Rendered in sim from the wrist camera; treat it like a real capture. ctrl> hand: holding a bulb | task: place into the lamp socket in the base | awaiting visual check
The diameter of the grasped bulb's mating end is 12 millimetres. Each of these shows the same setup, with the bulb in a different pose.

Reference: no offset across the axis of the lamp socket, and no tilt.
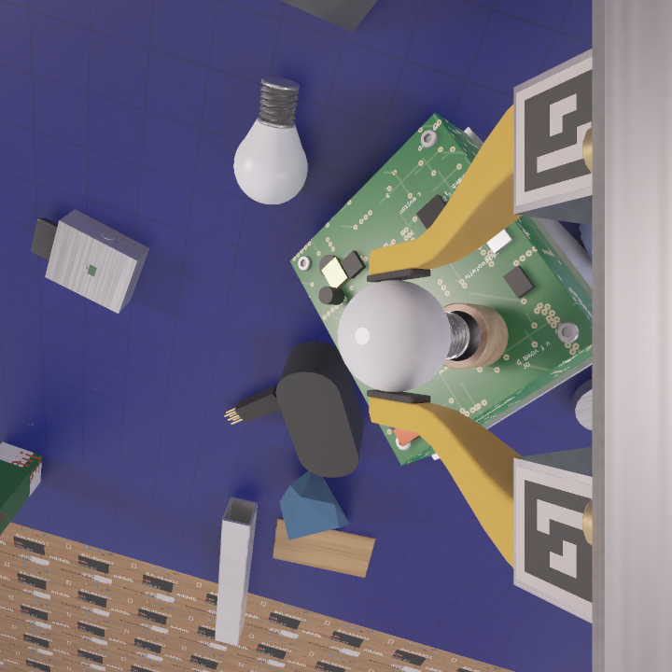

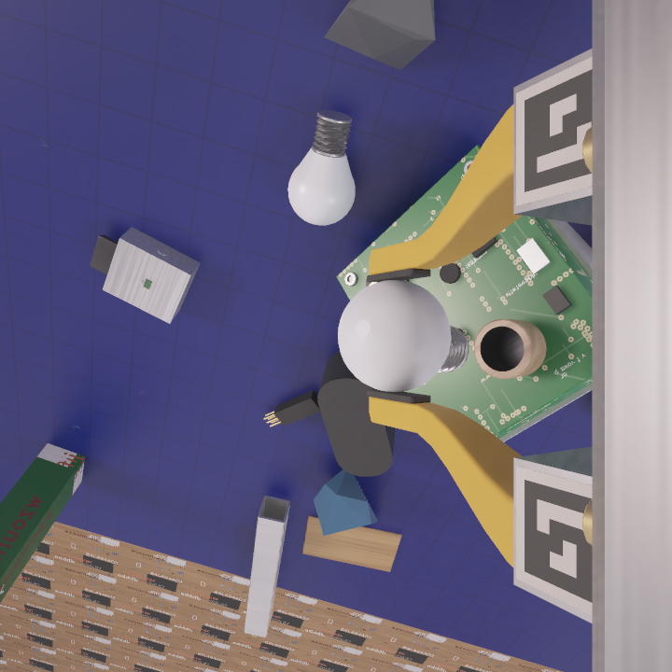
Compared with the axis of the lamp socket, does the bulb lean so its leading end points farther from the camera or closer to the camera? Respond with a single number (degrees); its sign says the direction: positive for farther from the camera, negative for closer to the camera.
0.7
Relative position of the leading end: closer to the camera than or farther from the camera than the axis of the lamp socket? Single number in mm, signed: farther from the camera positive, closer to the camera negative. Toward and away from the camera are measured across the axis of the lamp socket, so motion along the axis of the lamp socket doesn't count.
3.2
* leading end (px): (447, 349)
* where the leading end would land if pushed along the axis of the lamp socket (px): (490, 347)

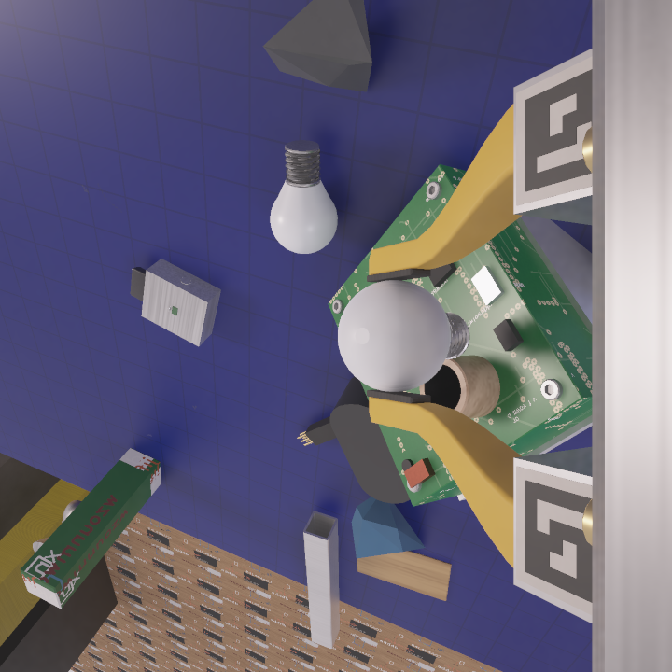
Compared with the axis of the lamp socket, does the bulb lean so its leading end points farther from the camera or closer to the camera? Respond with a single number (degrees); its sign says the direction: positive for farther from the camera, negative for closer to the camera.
16.0
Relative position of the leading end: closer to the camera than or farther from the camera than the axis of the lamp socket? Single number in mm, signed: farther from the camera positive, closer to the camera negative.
-7.0
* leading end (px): (448, 336)
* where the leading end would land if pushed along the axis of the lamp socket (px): (459, 336)

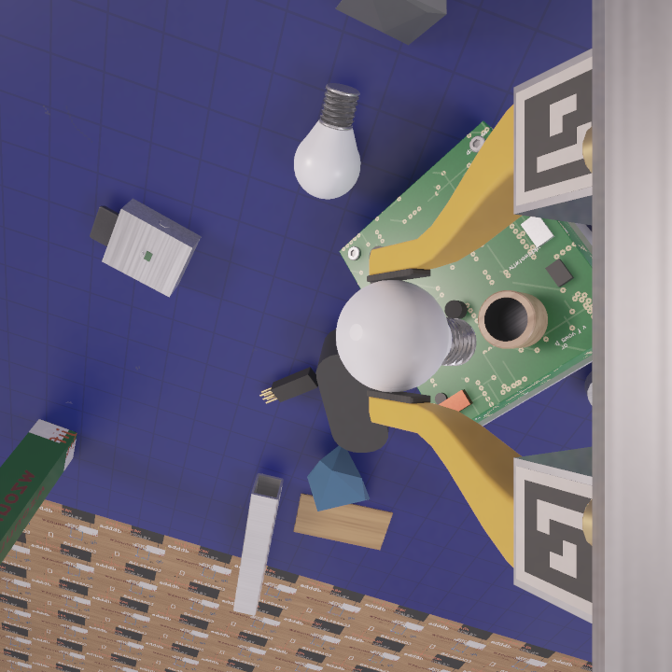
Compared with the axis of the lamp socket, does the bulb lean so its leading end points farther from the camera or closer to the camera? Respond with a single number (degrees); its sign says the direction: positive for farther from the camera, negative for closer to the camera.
-7.4
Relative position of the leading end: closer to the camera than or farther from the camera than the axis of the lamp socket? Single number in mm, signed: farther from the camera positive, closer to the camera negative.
1.1
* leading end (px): (456, 342)
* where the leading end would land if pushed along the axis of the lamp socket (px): (501, 341)

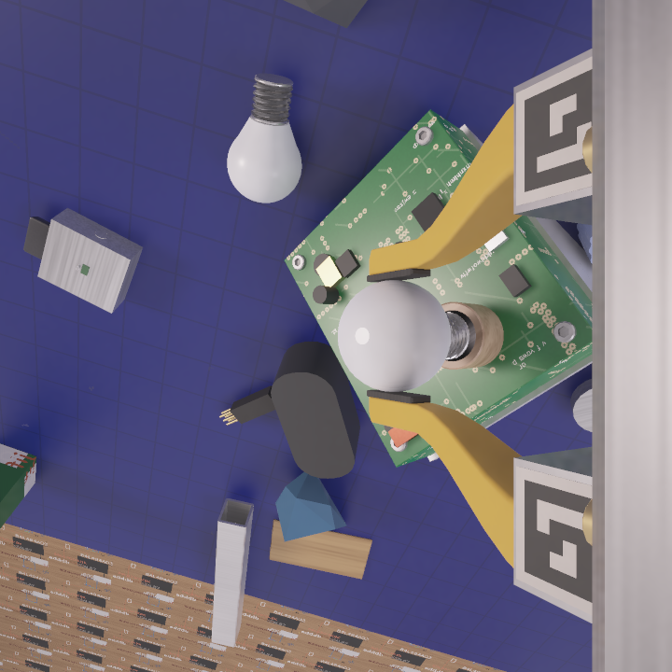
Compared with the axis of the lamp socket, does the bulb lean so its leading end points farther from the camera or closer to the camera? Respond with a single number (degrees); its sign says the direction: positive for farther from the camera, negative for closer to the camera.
0.0
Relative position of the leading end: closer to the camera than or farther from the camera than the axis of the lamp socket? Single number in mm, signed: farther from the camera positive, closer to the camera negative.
-0.1
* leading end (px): (448, 336)
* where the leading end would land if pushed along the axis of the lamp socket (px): (452, 336)

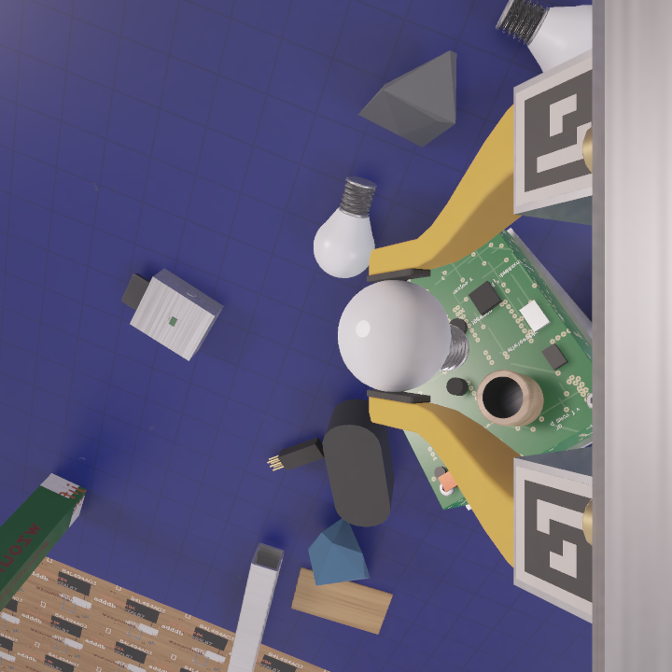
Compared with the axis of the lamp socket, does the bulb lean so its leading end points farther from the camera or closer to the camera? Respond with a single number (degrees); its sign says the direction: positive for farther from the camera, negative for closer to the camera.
0.4
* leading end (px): (448, 348)
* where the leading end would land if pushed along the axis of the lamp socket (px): (508, 366)

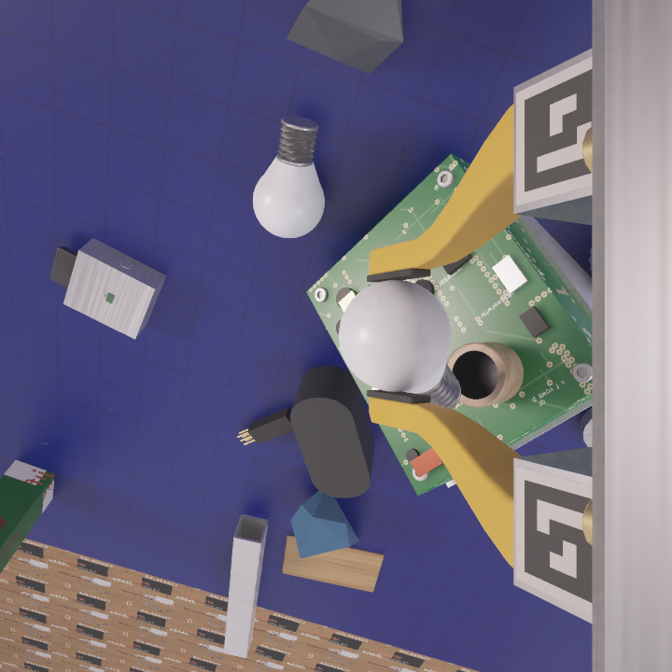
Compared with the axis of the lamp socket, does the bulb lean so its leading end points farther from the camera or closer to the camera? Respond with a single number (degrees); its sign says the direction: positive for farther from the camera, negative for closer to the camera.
8.8
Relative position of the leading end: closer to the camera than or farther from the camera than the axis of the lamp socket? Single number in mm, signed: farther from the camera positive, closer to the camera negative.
3.2
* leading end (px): (438, 395)
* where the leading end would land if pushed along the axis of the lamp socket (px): (466, 390)

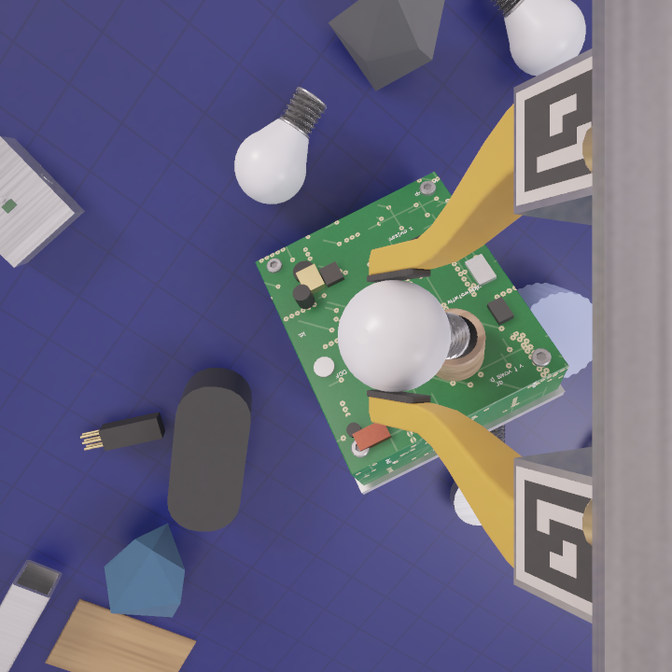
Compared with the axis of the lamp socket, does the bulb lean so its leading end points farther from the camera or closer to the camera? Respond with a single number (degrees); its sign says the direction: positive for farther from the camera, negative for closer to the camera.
20.6
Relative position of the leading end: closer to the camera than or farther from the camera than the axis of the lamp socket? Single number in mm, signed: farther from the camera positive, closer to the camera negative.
-4.7
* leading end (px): (448, 336)
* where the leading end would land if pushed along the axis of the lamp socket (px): (449, 353)
